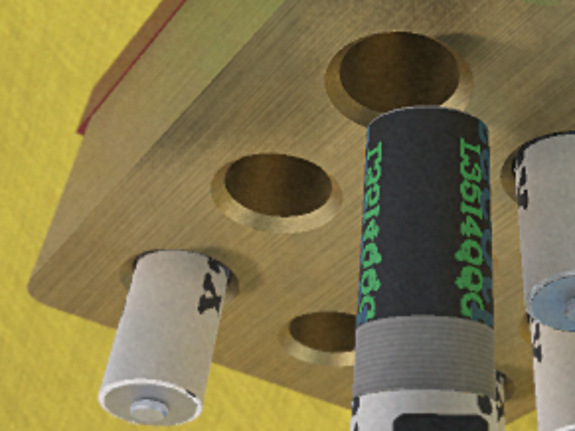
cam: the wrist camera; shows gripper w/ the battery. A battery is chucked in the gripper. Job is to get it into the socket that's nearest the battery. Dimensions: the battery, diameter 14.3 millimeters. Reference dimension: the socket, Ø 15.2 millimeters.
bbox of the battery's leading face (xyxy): [367, 103, 488, 155]
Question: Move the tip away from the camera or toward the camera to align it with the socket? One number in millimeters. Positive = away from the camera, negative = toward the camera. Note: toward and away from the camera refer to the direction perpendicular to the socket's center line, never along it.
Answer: 0.7
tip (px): (428, 130)
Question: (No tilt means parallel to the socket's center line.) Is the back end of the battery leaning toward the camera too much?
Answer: No
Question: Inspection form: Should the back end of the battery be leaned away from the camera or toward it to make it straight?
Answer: The back end should be leaned 15° toward the camera.
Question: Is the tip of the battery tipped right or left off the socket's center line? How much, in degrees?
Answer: 0°
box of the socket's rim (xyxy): [338, 41, 460, 125]
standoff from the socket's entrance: 7.7 mm
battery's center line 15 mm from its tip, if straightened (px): (426, 241)
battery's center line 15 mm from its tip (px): (426, 258)
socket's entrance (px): (399, 85)
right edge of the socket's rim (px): (460, 87)
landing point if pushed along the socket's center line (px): (428, 82)
